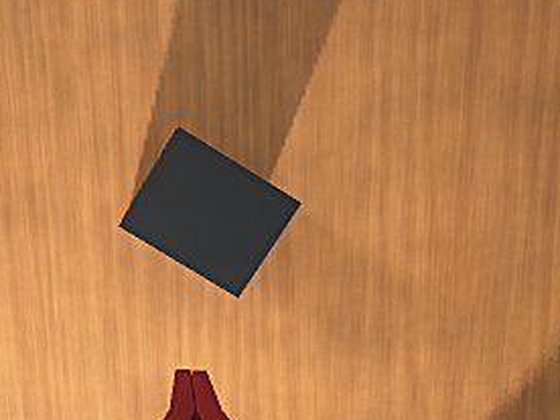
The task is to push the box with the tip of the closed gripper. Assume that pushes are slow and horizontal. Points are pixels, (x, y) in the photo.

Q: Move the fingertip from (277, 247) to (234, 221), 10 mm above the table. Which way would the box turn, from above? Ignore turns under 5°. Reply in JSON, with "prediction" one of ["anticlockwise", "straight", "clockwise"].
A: {"prediction": "straight"}
